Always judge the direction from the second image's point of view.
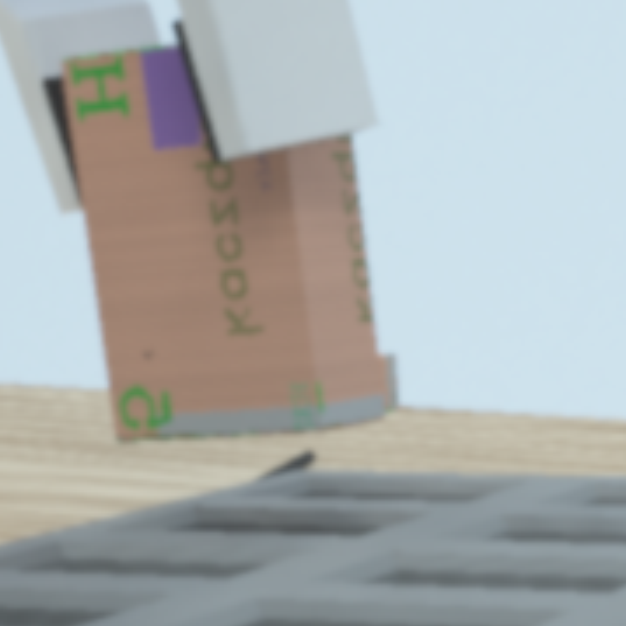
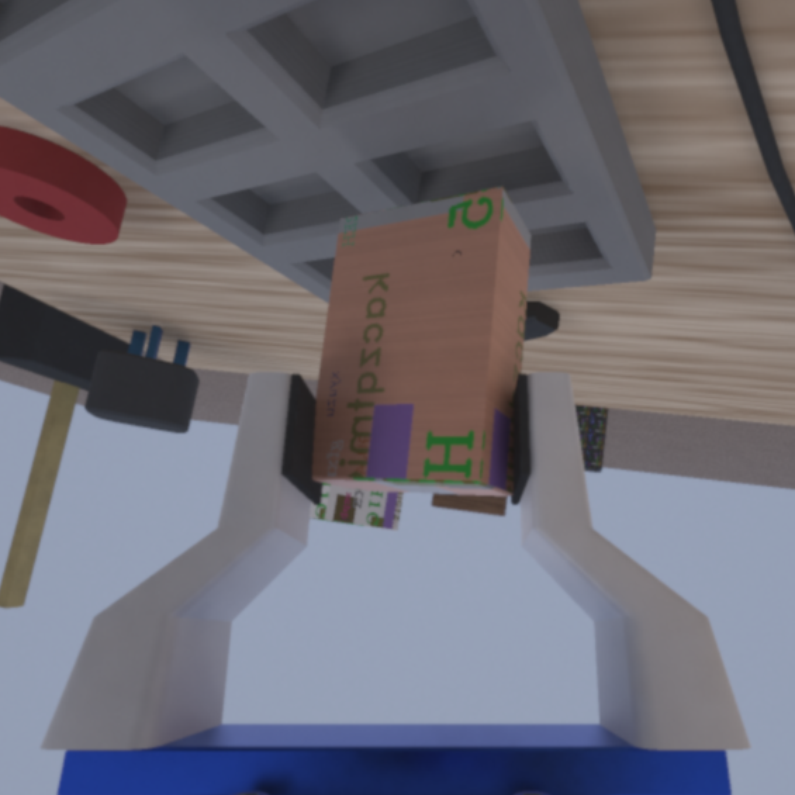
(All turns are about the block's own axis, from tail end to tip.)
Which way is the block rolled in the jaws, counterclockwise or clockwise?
counterclockwise

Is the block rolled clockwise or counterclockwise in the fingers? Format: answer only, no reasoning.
counterclockwise
